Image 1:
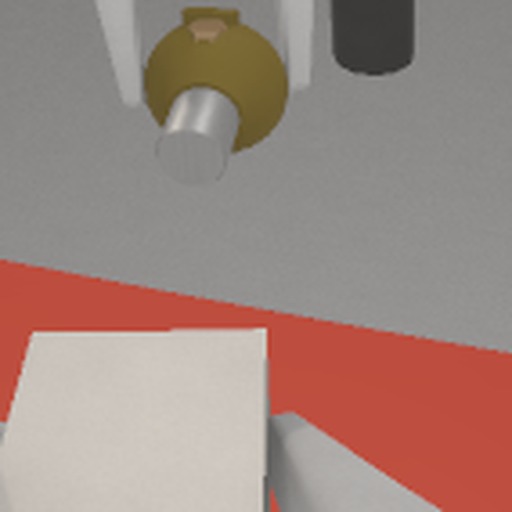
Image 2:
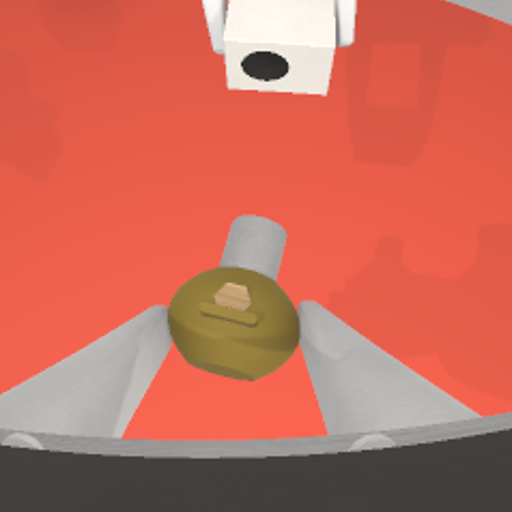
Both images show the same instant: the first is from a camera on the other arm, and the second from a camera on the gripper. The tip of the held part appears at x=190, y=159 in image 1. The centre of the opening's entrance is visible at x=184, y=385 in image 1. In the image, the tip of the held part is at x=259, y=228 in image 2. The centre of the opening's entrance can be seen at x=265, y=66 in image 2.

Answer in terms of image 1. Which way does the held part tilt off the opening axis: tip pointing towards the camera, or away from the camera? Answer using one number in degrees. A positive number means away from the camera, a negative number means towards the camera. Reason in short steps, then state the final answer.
Tip at x=190, y=159
30 mm back along its center line: x=215, y=86
If it were straight, that would be at x=198, y=94
The difference has a component of 10.4 px towards the camera
At about 3.47 px/mm, that's 10.4 / 3.47 = 3.0 mm
Its rear end leans asin(3.0 / 30) = 6° that way, so its tip points away from the camera
=> 6
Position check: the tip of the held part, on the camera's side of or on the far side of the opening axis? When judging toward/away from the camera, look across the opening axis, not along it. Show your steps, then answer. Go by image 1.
Image 1: tip at x=190, y=159, opening at x=184, y=385
Image 2: tip at x=259, y=228, opening at x=265, y=66
Let g be the gap along the axis, d the offset away from image 1's camera, and s the offset to the right in image 1
s ≈ -3.7 mm
In image 1 it looks 49.8 mm out along the axis: 0.75 g - 0.66 d - 0.01 s = 49.8
In image 2 it looks 46.7 mm out along the axis: 0.78 g + 0.61 d + 0.15 s = 46.7
Solving: g = 63.3 mm, d = -3.5 mm
=> camera's side
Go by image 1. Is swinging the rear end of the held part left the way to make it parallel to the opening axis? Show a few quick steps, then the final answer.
Tip at x=190, y=159
30 mm back along its center line: x=215, y=86
If it were straight, that would be at x=198, y=94
The difference has a component of 16.9 px right
At about 3.99 px/mm, that's 16.9 / 3.99 = 4.2 mm
Its rear end leans asin(4.2 / 30) = 8° that way, so its tip points left
=> yes
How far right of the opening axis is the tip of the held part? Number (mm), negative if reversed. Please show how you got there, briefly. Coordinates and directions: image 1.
Tip at x=190, y=159, opening at x=184, y=385
Gap along the axis ≈ 63.4 mm
Pushed straight in, it lands at x=163, y=368
Its miss has a component of 22.1 px left
Scale that way ≈ 5.94 px/mm
Offset = 22.1 / 5.94 = 3.7 mm
=> -3.7
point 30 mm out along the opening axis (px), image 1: x=195, y=270
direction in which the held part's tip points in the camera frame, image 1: [-0.23, 0.67, -0.70]
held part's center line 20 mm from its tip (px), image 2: x=242, y=291
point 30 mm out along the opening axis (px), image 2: x=258, y=137
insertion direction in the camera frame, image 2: [0.09, -0.91, 0.41]
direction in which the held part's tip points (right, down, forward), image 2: [0.25, -0.85, 0.46]
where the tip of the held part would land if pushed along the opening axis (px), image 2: x=273, y=59
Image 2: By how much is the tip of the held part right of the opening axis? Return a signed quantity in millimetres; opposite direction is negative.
2.8
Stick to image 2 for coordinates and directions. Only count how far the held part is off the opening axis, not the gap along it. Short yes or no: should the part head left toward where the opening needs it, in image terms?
Yes
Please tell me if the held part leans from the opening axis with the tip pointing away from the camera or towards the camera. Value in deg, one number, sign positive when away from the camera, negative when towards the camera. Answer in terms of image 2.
4
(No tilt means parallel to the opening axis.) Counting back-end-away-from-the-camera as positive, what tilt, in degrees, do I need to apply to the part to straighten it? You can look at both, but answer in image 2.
4 degrees
